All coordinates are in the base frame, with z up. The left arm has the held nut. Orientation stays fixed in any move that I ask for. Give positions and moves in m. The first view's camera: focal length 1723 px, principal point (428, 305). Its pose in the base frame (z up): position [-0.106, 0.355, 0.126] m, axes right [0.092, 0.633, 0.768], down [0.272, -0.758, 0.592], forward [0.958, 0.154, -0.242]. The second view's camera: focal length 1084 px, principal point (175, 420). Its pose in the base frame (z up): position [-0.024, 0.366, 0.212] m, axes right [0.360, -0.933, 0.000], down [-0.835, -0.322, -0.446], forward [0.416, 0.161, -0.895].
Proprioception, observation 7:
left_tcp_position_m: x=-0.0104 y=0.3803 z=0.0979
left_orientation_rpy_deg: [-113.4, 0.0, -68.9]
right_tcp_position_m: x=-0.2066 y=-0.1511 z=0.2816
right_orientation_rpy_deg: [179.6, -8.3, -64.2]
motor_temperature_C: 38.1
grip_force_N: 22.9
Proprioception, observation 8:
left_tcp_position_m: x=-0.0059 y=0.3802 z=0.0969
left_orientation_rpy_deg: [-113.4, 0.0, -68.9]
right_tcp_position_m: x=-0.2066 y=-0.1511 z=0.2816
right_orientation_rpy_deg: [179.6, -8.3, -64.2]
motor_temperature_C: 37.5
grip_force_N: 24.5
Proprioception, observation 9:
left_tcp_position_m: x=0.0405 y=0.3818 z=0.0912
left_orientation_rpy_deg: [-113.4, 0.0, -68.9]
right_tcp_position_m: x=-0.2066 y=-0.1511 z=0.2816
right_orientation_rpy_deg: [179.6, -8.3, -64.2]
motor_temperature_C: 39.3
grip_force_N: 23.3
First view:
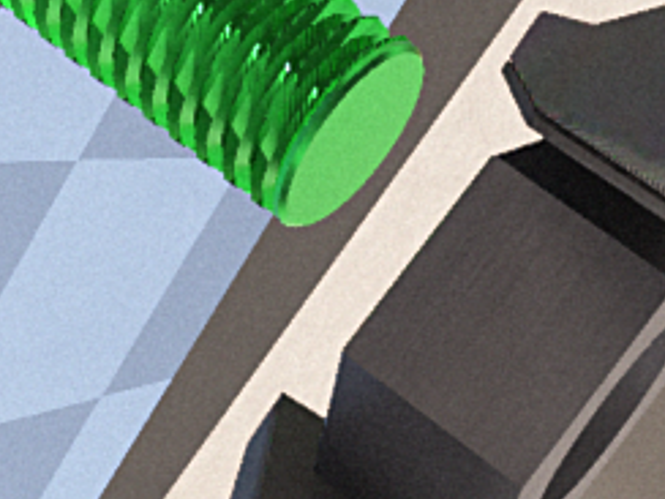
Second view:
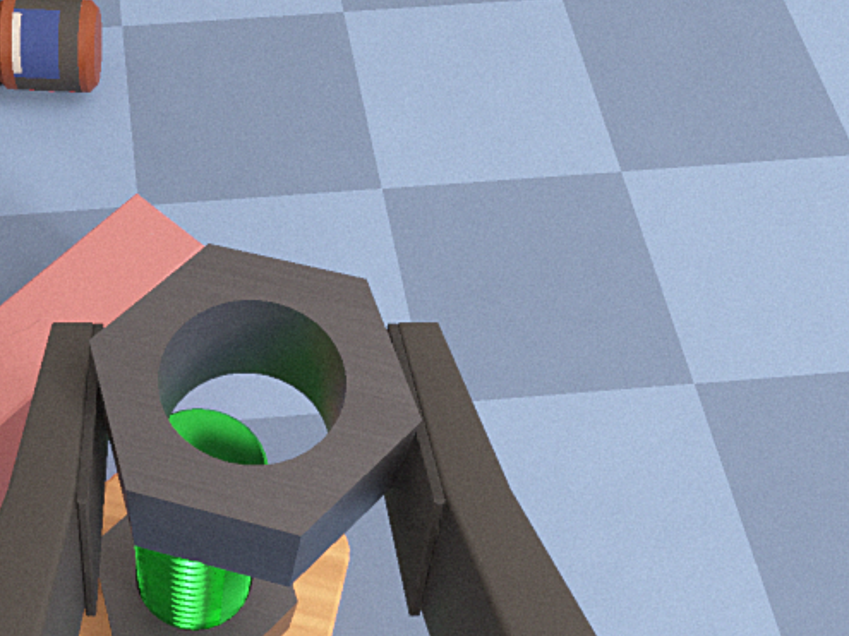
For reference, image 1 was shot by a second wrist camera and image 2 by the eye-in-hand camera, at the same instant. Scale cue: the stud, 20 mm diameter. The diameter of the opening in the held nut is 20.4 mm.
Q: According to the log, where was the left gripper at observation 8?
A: x=-0.0059 y=0.3802 z=0.0969

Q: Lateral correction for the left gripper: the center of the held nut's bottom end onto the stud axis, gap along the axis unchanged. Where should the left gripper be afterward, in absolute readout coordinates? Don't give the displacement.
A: x=0.0422 y=0.3882 z=0.0912

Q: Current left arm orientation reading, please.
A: [-113.4, 0.0, -68.9]
